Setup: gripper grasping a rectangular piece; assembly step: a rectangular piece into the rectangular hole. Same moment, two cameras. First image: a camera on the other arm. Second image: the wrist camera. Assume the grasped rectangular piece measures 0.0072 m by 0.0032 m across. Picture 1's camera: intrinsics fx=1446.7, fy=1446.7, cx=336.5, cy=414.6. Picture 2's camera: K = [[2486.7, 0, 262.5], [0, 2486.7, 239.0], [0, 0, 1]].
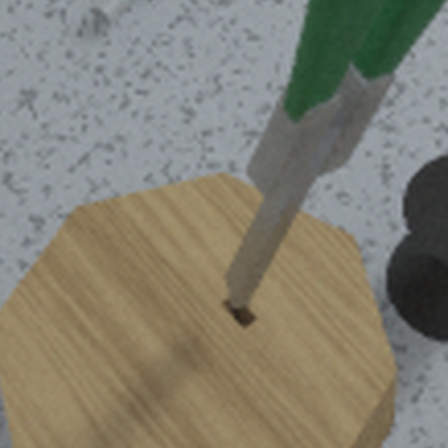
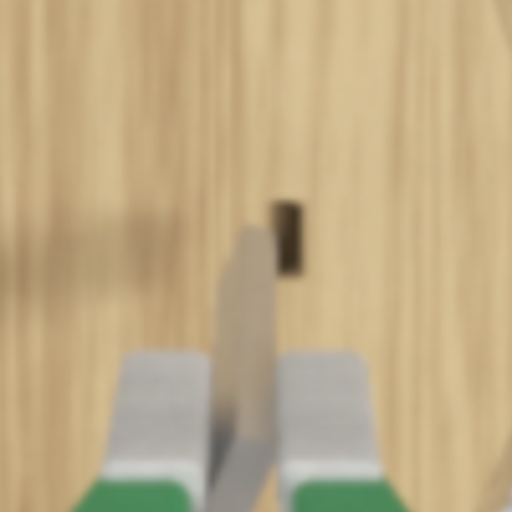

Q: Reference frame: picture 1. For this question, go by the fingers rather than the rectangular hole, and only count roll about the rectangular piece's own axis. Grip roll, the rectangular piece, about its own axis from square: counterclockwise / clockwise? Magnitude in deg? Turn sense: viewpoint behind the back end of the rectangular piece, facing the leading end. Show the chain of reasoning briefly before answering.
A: Across its leading end, its midline runs from x=228, y=291 to x=243, y=290
Square in the fingers, that would run from x=229, y=294 to x=242, y=287
So it's rolled about 23° clockwise
Answer: 23° clockwise

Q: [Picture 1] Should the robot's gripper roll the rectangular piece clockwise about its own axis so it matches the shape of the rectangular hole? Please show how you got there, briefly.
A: Across its leading end, its midline runs from x=228, y=291 to x=243, y=290
Matched to the rectangular hole, that would run from x=229, y=294 to x=242, y=287
So it's rolled about 23° clockwise
Answer: No

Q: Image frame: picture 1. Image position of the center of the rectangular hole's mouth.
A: x=239, y=310

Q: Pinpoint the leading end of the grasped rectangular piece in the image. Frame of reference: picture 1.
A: x=236, y=291

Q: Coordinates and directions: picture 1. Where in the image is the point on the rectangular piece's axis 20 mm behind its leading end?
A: x=263, y=237

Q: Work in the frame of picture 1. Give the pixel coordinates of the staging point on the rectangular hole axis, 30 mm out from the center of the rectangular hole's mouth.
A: x=228, y=235

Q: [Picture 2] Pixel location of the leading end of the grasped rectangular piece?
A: x=245, y=262

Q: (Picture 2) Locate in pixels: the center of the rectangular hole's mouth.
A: x=286, y=240

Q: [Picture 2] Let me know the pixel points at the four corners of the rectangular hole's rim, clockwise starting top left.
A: x=268, y=199, x=305, y=201, x=303, y=280, x=267, y=278

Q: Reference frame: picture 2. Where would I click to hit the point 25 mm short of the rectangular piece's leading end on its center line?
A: x=242, y=341

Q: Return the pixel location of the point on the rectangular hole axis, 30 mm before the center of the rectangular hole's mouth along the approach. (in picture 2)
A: x=189, y=270

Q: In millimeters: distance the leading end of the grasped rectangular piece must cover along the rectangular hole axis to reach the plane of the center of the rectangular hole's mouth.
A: 11.1 mm

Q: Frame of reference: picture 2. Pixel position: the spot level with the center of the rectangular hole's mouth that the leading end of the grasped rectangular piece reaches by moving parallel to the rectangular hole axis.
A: x=278, y=251

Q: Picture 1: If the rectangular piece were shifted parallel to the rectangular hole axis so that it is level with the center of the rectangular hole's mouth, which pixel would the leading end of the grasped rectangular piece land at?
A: x=239, y=317

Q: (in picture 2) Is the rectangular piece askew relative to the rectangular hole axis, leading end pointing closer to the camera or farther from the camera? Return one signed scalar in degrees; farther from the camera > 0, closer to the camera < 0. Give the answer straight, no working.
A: 13

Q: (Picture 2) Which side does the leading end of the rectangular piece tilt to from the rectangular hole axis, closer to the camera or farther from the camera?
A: Farther
